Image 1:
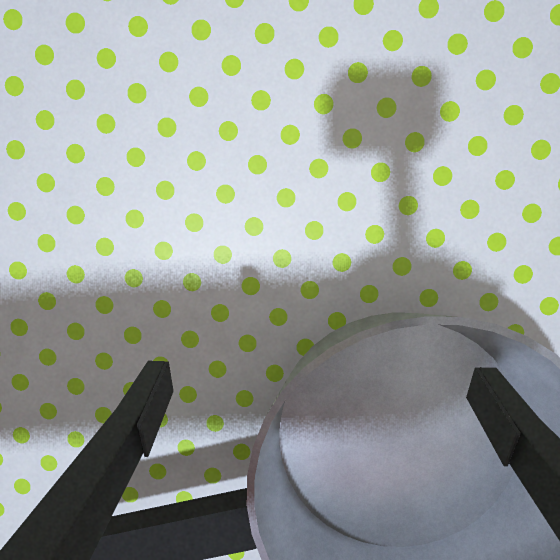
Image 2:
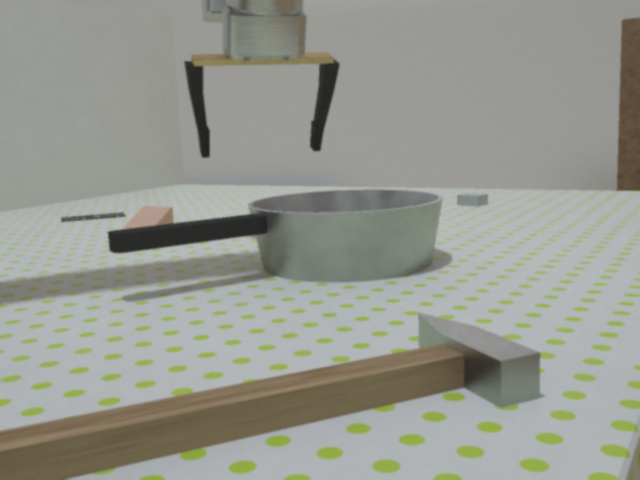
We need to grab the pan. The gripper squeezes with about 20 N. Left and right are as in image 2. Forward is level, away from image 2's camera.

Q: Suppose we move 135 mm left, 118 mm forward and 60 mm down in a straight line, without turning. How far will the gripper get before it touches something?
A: All the way
